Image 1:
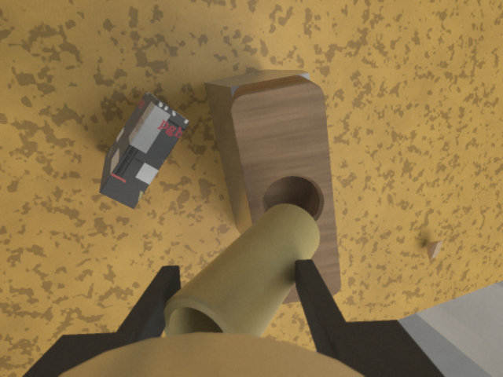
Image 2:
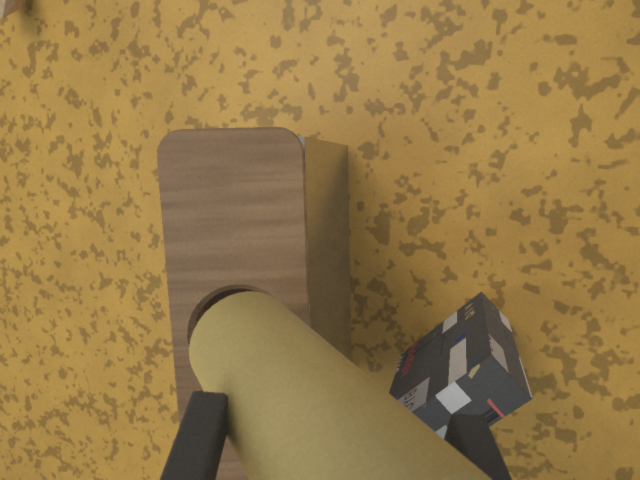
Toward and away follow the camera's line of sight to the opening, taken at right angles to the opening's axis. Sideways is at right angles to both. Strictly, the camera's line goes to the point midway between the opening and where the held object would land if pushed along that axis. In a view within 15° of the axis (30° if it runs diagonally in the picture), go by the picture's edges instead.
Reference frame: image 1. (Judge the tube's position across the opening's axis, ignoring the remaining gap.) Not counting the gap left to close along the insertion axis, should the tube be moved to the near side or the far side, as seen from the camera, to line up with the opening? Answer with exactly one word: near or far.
near

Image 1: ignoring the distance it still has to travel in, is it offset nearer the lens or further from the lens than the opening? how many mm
further from the lens, 4.8 mm

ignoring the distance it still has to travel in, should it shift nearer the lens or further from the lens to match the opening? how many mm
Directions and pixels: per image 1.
nearer the lens, 4.8 mm

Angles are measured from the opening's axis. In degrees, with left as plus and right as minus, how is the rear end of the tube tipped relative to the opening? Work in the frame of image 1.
+27°

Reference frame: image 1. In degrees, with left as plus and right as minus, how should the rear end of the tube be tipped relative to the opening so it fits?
-27°

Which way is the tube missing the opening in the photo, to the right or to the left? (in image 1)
It's missing it to the left.

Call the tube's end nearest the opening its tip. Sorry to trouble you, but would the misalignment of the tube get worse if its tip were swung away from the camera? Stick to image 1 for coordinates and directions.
Yes

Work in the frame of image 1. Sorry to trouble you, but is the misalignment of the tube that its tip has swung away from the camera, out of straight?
Yes
